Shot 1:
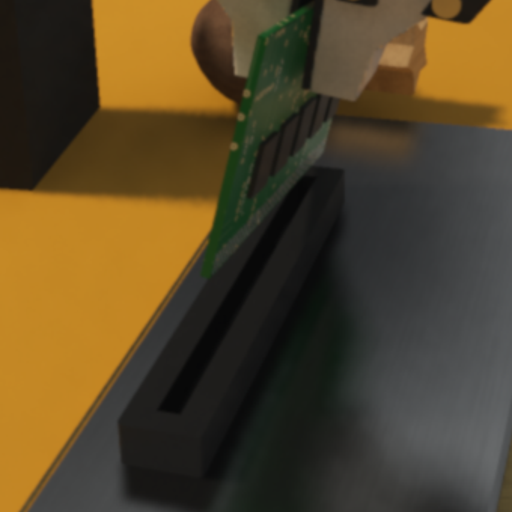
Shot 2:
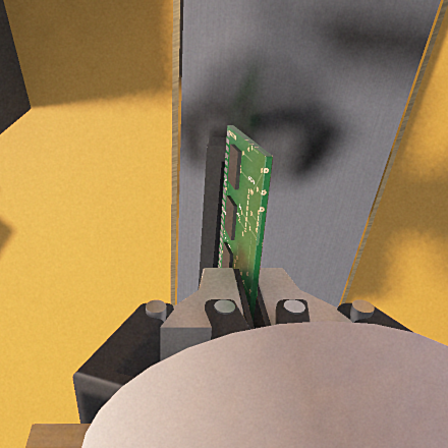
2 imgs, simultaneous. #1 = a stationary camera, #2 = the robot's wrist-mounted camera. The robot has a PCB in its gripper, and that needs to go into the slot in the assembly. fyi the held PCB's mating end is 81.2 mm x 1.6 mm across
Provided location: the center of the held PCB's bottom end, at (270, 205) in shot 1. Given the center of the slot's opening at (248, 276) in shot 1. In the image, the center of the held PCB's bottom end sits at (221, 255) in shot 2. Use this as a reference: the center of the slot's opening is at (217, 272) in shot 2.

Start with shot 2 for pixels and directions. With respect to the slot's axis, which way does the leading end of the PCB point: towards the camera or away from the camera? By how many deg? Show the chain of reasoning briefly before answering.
Leading end at (221, 255)
10 mm back along its center line: (227, 270)
If it were straight, that would be at (219, 274)
The difference has a component of 4.6 px towards the camera
At about 2.59 px/mm, that's 4.6 / 2.59 = 1.8 mm
Its rear end leans asin(1.8 / 10) = 10° that way, so its leading end points away from the camera
=> 10° away
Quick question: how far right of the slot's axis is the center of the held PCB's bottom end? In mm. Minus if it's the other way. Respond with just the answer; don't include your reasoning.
0.8
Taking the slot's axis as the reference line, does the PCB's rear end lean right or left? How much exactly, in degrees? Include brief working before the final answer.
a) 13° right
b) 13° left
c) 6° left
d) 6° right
Leading end at (221, 255)
10 mm back along its center line: (227, 270)
If it were straight, that would be at (219, 274)
The difference has a component of 7.1 px right
At about 3.3 px/mm, that's 7.1 / 3.3 = 2.2 mm
Its rear end leans asin(2.2 / 10) = 13° that way, so its leading end points left
=> a
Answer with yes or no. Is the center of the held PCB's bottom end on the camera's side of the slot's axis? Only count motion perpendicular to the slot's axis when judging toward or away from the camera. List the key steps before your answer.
Shot 2: leading end at (221, 255), slot at (217, 272)
Shot 1: leading end at (270, 205), slot at (248, 276)
Let g be the gap along the axis, d the offset away from shot 2's camera, and s the offset to the right in shot 2
s ≈ 0.8 mm
In shot 2 it looks -5.4 mm out along the axis: 0.61 g + 0.79 d = -5.4
In shot 1 it looks 12.4 mm out along the axis: 0.87 g - 0.47 d - 0.14 s = 12.4
Solving: g = 7.5 mm, d = -12.7 mm
=> Yes
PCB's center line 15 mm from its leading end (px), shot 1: (290, 127)
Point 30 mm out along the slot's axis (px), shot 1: (243, 117)
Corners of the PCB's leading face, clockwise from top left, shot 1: (313, 153), (320, 155), (213, 276), (203, 272)
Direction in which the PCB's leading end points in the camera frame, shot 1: [-0.21, 0.93, 0.29]
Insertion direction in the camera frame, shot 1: [0.05, 0.92, 0.39]
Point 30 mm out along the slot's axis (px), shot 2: (212, 332)
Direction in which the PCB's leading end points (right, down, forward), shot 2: [-0.07, -0.47, 0.88]
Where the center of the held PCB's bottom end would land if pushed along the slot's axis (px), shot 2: (222, 243)
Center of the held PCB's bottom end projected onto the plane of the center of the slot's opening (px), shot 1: (271, 242)
